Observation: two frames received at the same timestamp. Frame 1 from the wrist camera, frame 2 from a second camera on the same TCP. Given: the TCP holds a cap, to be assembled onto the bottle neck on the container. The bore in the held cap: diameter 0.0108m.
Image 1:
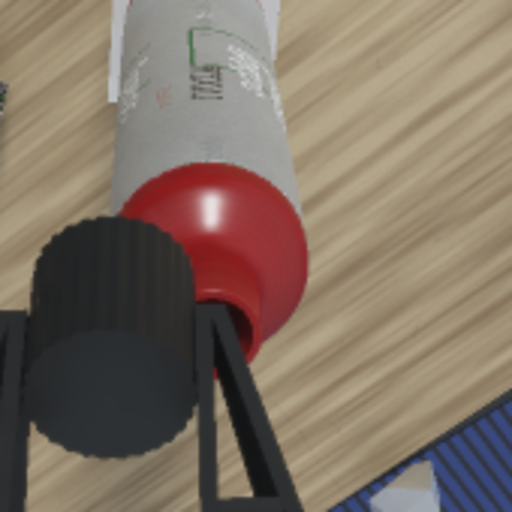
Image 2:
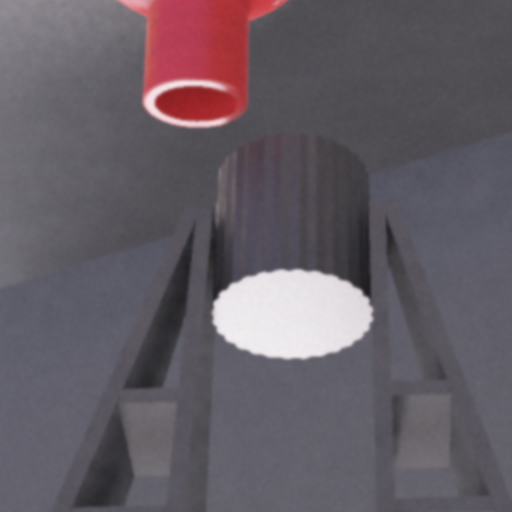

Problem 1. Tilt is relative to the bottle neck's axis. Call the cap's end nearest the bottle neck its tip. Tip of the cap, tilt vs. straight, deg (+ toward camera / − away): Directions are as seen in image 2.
-13°

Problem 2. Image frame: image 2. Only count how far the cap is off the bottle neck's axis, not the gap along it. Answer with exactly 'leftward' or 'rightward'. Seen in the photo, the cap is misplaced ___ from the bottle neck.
rightward

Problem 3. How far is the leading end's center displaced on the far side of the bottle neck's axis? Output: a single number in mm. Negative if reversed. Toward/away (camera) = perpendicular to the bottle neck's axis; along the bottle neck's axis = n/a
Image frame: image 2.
+7.7
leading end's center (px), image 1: (113, 280)
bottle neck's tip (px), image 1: (211, 336)
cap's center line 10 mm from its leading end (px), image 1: (111, 349)
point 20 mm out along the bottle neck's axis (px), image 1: (217, 438)
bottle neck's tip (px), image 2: (195, 104)
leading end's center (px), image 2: (293, 180)
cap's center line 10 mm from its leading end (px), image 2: (293, 261)
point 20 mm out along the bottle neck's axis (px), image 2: (189, 296)
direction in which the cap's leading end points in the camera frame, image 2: [-0.02, -0.78, 0.62]
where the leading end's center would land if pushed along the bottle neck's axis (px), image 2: (294, 139)
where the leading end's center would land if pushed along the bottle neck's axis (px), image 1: (115, 259)
